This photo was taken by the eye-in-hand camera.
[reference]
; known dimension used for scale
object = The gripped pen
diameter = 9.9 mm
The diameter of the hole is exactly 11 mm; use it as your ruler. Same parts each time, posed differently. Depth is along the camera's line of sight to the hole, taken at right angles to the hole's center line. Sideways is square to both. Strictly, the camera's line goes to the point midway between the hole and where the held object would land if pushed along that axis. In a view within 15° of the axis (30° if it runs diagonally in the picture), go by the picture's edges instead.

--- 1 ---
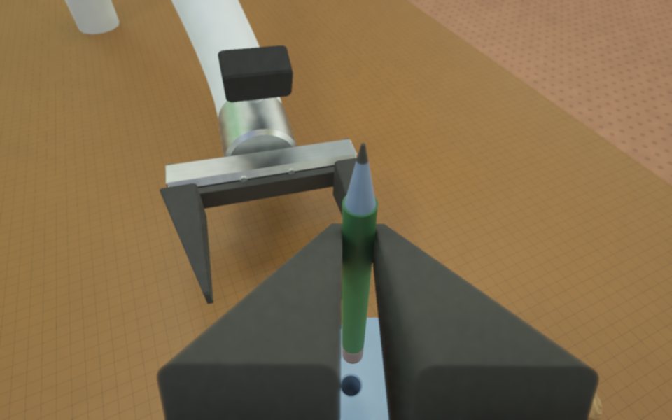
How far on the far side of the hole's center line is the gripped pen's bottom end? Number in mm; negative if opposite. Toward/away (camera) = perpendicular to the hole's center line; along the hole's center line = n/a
0.0
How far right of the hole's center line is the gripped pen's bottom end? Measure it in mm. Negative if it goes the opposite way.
0.0
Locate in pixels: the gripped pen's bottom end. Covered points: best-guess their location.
(352, 354)
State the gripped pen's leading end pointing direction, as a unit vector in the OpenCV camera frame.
[0.00, 0.66, 0.75]

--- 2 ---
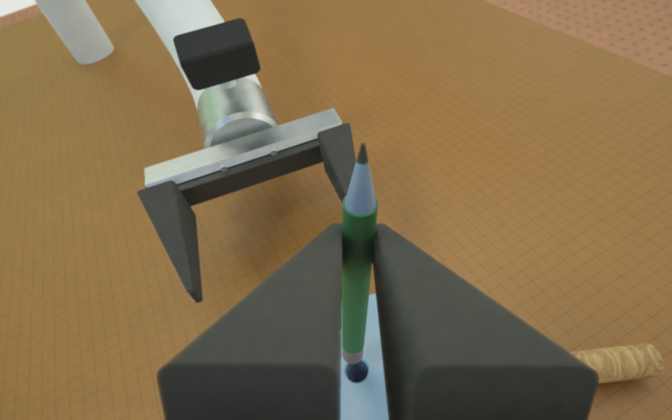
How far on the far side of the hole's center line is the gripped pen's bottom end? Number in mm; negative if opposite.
3.0
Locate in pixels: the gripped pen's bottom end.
(352, 354)
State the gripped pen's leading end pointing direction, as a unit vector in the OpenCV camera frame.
[0.00, 0.66, 0.75]

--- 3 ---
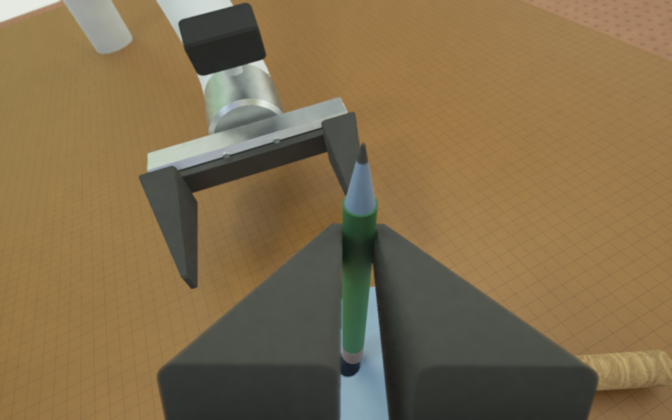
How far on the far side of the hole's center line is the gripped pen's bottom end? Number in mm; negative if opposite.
1.8
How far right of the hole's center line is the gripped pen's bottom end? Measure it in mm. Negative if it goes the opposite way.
3.7
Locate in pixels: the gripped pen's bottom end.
(352, 354)
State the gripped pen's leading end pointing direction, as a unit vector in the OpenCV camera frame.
[0.00, 0.66, 0.75]

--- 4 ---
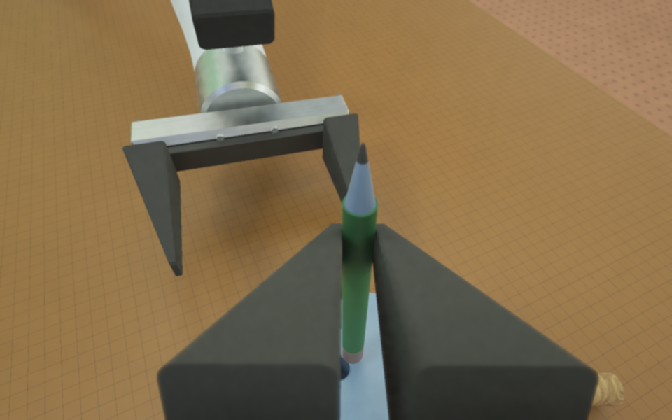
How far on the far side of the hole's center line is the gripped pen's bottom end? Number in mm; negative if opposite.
4.0
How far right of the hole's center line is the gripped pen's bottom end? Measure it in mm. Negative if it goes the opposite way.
6.4
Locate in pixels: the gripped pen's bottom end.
(352, 354)
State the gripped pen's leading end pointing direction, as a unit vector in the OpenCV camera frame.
[0.00, 0.66, 0.75]

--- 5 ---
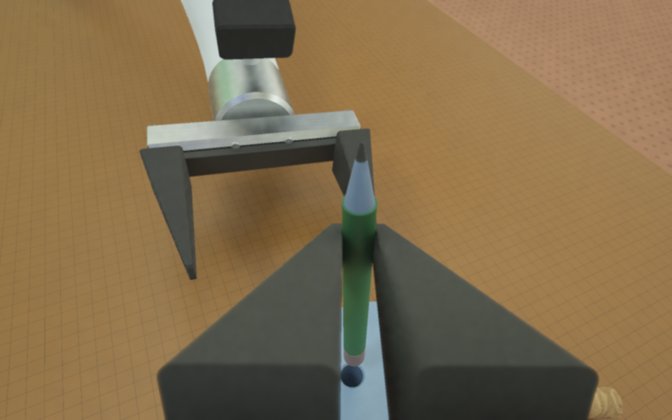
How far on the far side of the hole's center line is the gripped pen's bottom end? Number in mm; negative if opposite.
4.0
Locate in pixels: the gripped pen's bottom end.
(354, 356)
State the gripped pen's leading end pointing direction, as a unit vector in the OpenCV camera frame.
[0.00, 0.67, 0.74]

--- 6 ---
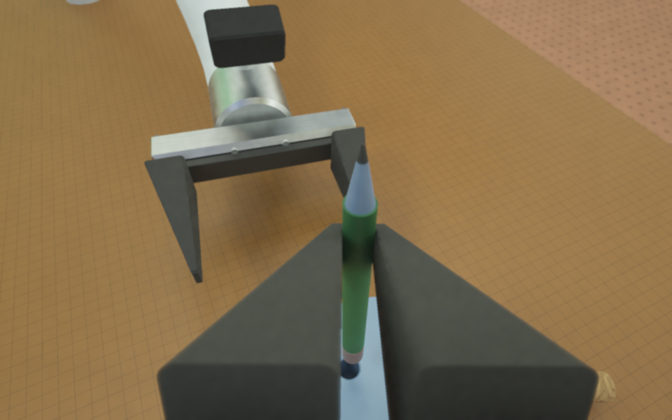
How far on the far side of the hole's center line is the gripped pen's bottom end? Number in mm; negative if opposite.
-1.1
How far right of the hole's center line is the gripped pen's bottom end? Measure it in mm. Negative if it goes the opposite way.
1.6
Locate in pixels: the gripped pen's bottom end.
(352, 354)
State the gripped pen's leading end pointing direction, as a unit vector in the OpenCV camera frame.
[0.00, 0.66, 0.75]

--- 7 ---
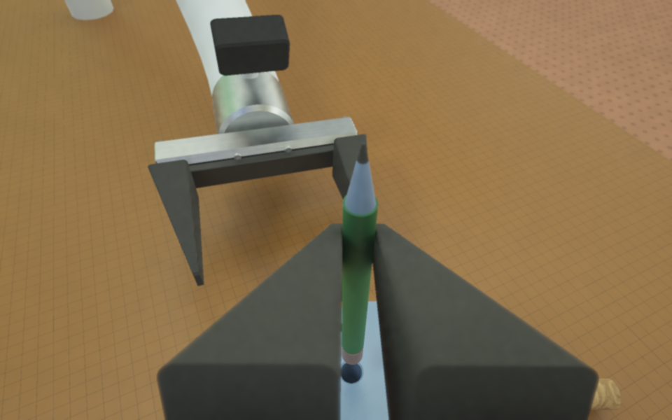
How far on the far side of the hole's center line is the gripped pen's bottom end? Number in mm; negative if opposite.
0.0
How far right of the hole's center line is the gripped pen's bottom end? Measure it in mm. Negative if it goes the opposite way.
0.0
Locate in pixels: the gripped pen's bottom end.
(352, 354)
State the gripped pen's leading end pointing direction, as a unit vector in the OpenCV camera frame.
[-0.01, 0.67, 0.75]

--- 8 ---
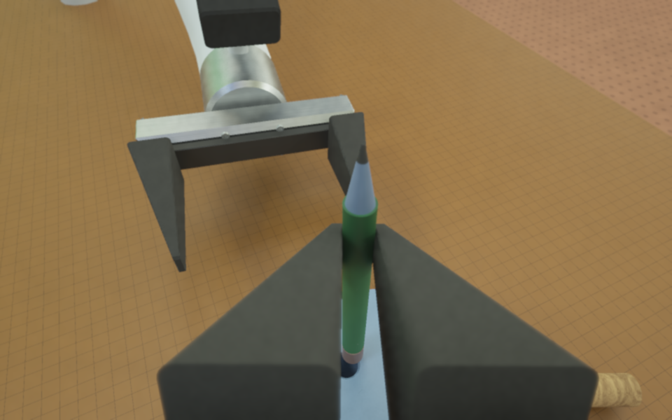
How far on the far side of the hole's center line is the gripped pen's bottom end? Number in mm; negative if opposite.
5.1
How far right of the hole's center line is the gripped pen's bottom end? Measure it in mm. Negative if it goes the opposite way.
2.7
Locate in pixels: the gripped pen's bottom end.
(352, 354)
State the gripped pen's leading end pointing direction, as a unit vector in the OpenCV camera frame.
[0.00, 0.66, 0.75]
